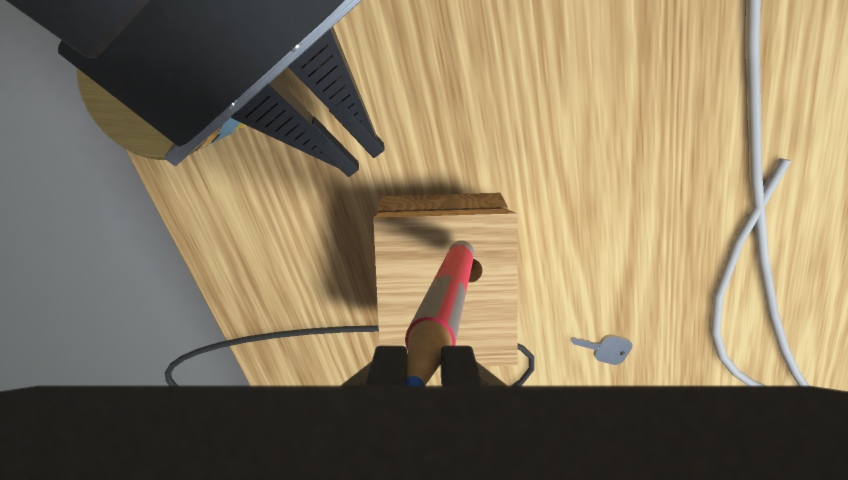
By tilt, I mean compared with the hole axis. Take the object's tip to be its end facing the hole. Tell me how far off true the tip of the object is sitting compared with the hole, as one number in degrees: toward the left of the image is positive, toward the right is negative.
-9°
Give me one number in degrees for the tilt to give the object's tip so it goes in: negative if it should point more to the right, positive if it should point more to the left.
+9°
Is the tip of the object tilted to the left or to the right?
The tip is tilted to the right.
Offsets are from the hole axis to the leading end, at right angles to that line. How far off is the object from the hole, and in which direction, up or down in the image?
12.8 mm up
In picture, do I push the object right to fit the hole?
Yes
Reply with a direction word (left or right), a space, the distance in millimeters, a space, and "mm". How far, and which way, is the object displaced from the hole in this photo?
left 6.0 mm
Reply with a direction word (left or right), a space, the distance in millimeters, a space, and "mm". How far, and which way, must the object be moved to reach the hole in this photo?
right 6.0 mm
